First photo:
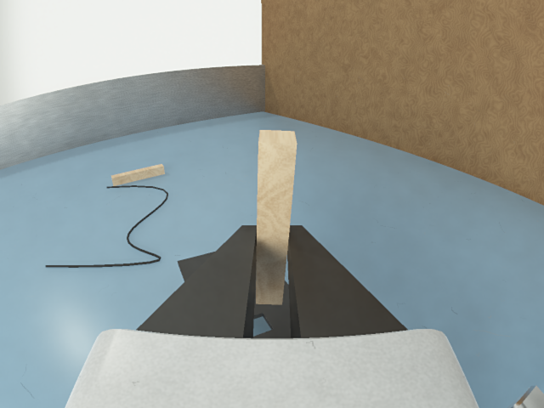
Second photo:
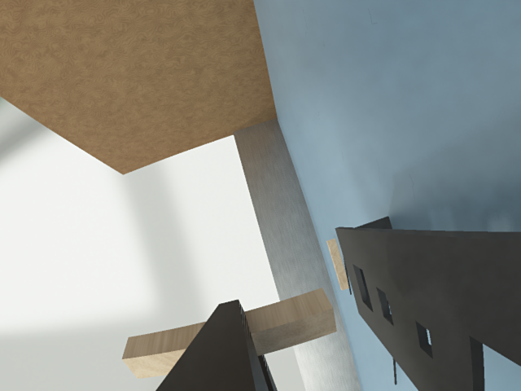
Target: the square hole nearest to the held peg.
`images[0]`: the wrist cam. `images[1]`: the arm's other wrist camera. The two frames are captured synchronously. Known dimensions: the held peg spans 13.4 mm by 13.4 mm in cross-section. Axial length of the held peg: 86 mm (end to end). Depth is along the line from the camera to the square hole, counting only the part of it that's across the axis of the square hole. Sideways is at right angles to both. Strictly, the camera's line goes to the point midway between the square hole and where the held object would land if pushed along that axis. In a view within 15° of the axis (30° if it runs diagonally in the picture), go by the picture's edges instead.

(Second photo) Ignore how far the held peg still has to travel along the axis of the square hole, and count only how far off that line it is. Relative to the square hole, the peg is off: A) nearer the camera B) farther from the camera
A
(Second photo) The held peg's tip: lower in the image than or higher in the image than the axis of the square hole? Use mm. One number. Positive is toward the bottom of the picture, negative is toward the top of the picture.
-6.2
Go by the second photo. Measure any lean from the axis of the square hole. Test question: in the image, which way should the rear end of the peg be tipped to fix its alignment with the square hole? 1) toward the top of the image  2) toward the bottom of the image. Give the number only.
1
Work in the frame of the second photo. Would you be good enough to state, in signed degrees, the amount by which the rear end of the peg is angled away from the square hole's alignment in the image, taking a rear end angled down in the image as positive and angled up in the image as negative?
+2.1°
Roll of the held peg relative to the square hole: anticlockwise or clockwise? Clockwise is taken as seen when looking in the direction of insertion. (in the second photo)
Clockwise
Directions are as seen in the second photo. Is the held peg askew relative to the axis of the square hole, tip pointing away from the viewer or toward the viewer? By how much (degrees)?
5.3° away
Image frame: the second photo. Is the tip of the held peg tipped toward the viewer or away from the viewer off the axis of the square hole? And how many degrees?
5.3° away
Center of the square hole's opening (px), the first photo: (256, 324)
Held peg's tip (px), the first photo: (269, 294)
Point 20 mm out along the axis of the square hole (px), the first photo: (255, 300)
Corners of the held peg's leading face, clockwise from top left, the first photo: (256, 284), (281, 285), (282, 304), (255, 304)
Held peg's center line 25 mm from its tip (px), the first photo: (270, 260)
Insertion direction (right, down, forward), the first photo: [0.00, 0.89, 0.46]
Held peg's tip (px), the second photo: (329, 309)
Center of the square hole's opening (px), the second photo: (384, 306)
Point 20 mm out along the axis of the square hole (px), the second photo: (339, 322)
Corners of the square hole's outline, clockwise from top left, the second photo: (376, 287), (386, 294), (393, 326), (383, 316)
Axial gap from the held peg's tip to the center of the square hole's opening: 22.5 mm
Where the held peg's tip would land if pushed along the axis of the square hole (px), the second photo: (382, 291)
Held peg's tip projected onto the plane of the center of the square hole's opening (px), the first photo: (269, 322)
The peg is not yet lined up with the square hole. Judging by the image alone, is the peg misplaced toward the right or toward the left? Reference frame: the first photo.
Toward the right
